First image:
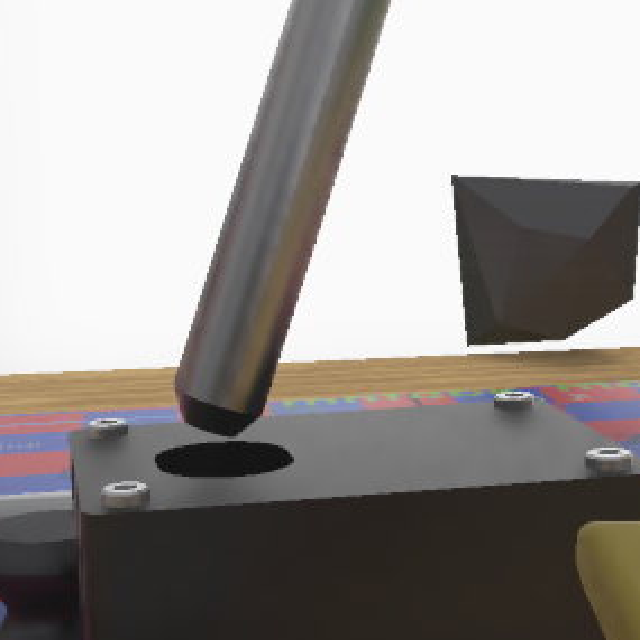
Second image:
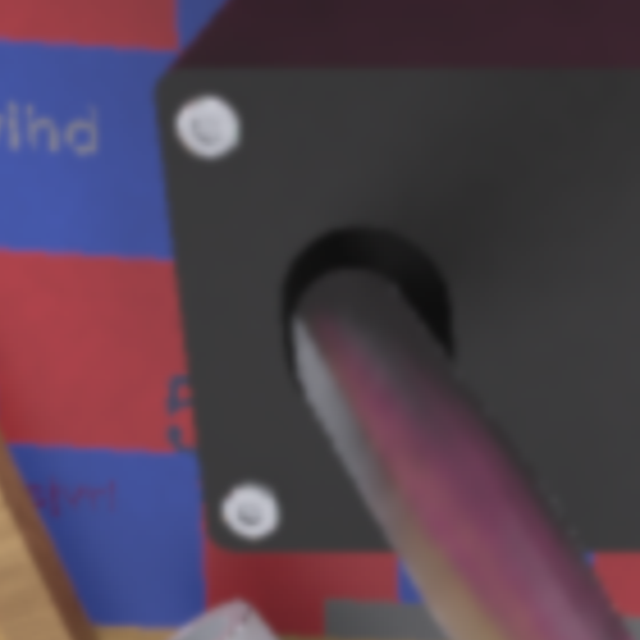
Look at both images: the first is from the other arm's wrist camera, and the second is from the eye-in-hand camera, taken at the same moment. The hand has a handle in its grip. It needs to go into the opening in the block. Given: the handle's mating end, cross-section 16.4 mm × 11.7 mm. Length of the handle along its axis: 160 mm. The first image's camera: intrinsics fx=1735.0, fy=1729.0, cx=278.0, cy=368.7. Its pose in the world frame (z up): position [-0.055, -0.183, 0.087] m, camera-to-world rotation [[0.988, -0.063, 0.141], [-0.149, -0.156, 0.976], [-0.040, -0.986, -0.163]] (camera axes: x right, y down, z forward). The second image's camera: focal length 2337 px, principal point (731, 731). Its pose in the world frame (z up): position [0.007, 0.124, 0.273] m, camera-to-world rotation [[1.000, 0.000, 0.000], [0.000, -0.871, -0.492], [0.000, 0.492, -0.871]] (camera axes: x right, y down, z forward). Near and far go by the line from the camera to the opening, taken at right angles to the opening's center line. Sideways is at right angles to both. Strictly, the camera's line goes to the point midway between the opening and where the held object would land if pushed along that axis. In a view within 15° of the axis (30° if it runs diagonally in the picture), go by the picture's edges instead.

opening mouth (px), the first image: (223, 458)
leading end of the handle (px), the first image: (208, 427)
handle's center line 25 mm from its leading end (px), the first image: (264, 246)
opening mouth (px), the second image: (368, 331)
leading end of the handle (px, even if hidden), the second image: (345, 334)
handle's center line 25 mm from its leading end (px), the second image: (399, 415)
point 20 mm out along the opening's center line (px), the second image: (340, 401)
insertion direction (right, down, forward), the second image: [0.00, -0.49, 0.87]
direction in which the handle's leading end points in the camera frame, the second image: [-0.34, -0.45, 0.83]
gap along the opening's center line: 0.004 m
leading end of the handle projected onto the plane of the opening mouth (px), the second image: (351, 320)
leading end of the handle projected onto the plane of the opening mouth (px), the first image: (209, 457)
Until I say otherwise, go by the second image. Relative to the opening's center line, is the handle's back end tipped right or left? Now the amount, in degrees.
17.6 degrees right
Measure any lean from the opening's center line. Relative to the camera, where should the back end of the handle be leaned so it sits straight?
Away from the camera
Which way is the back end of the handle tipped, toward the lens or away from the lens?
Toward the lens
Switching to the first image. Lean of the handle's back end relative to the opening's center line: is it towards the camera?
no
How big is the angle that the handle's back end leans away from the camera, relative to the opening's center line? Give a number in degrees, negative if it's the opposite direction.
3.2
